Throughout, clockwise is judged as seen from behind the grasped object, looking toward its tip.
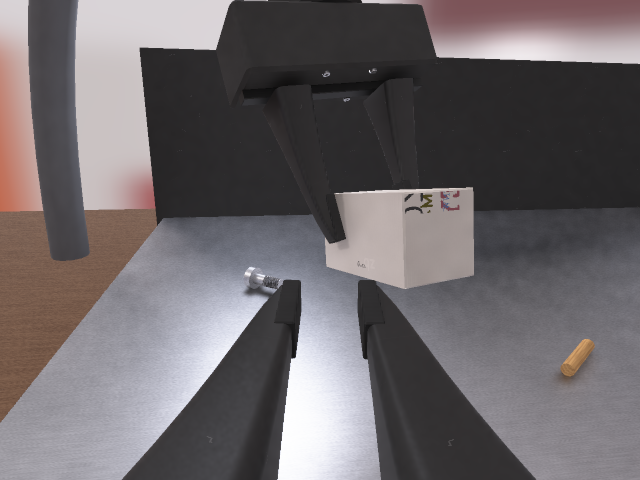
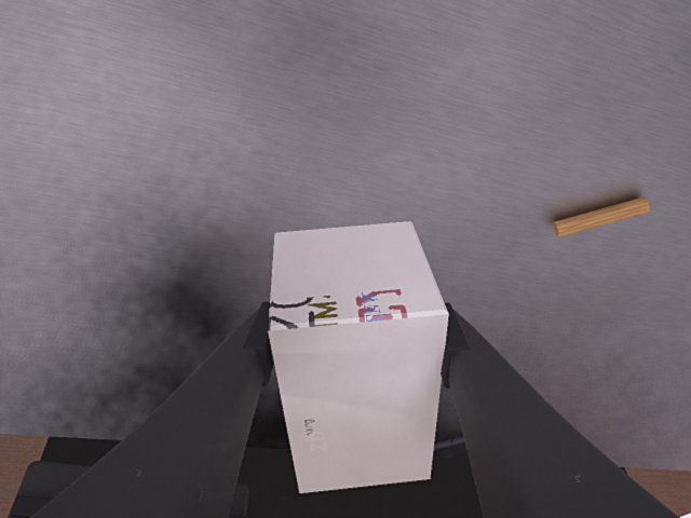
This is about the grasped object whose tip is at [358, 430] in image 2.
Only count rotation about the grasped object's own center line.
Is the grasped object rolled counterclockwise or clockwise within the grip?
counterclockwise

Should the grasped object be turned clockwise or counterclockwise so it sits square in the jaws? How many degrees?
clockwise, 6 degrees
